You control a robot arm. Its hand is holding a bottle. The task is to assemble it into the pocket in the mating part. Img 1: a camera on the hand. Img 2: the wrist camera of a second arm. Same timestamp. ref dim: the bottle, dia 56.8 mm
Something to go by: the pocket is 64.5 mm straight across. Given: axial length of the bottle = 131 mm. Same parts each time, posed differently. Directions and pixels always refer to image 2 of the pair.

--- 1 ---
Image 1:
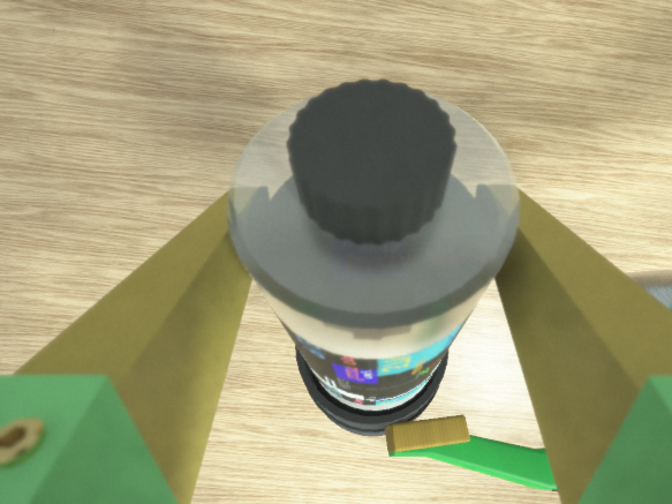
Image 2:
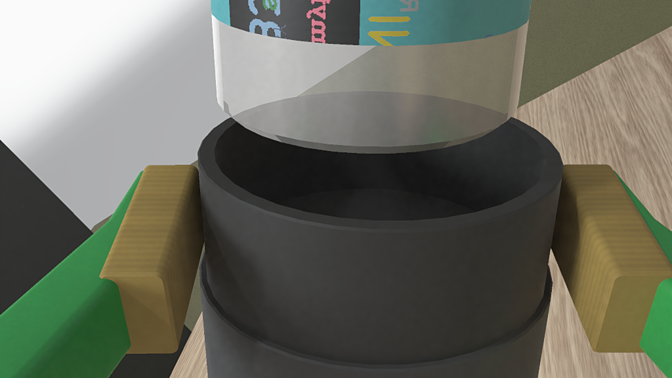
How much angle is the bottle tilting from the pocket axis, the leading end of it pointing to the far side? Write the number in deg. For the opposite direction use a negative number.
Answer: 0

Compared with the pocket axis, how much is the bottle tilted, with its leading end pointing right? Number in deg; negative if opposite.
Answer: 0

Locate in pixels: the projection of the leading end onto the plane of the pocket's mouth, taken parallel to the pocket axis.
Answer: (364, 145)

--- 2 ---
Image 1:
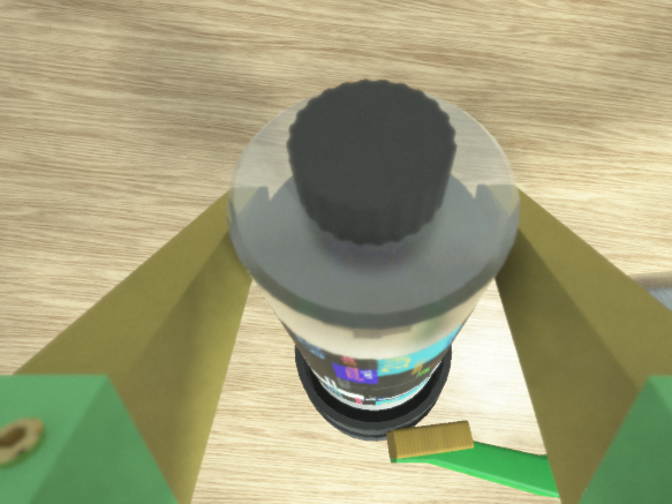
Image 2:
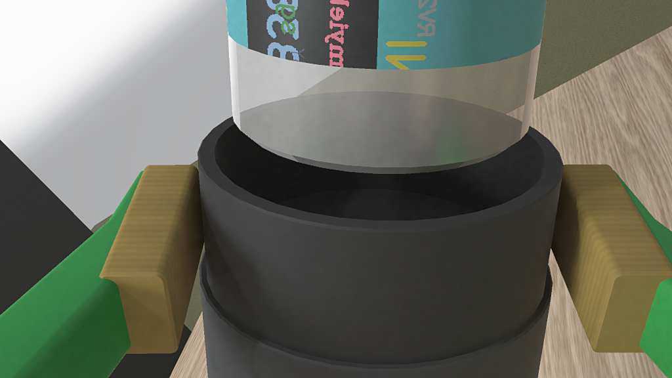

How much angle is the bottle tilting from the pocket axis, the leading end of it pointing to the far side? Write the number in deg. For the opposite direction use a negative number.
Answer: 0

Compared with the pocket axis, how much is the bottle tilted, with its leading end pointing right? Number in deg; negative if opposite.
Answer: 0

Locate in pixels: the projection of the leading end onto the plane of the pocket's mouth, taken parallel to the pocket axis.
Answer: (378, 144)

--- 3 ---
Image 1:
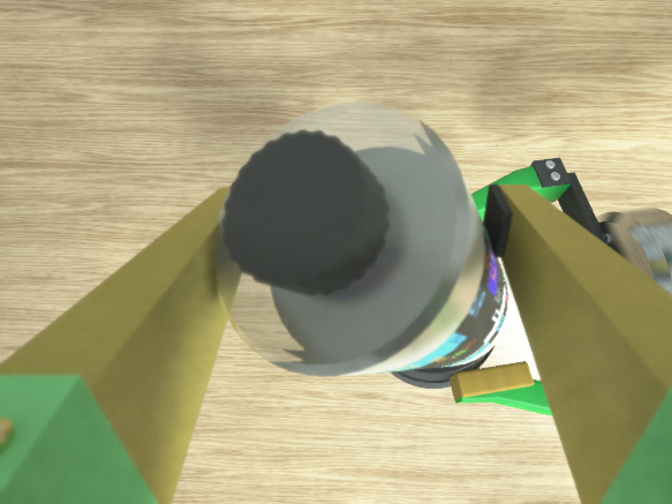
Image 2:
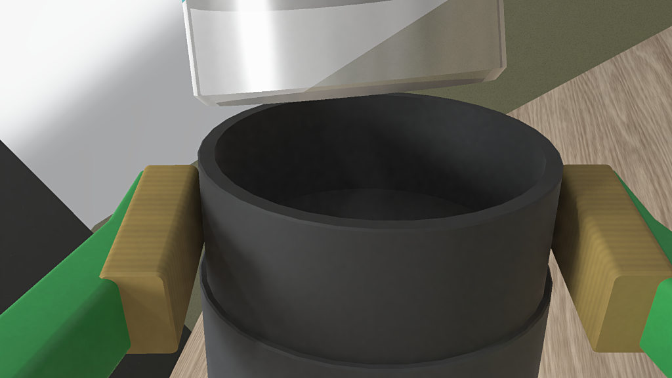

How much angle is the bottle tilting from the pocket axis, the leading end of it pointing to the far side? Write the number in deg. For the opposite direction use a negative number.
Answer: -16

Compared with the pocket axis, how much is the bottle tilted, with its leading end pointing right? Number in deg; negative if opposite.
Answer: 6

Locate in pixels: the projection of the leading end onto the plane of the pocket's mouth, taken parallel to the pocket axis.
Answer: (349, 153)

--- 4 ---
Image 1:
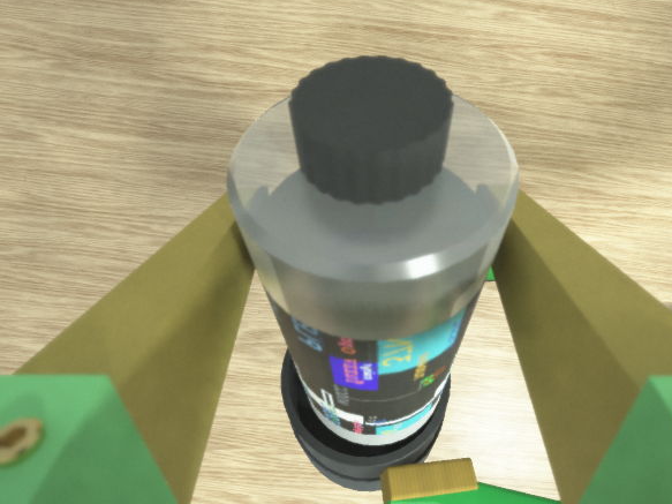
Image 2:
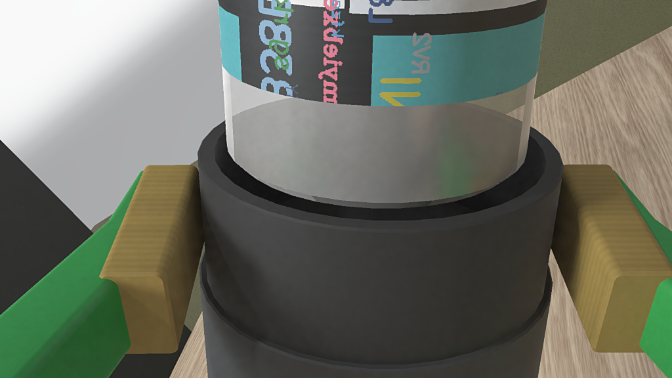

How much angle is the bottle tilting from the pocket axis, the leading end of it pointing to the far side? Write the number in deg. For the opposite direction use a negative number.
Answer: 0

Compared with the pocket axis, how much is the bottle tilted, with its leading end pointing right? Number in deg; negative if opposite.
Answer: 0

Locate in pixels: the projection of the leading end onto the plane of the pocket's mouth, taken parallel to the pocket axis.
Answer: (374, 151)
